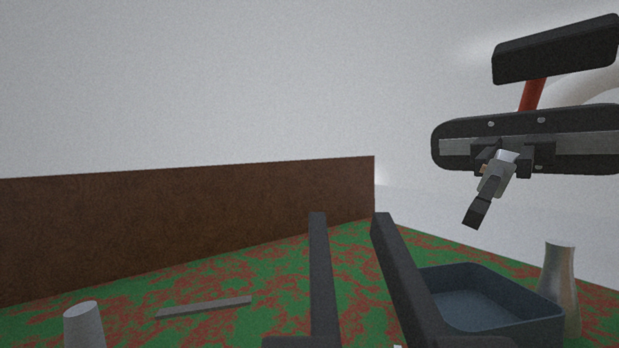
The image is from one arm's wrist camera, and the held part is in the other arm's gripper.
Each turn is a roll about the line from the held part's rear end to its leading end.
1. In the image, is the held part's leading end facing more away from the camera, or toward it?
toward

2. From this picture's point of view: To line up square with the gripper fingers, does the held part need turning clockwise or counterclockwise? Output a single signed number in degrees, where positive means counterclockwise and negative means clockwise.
+19
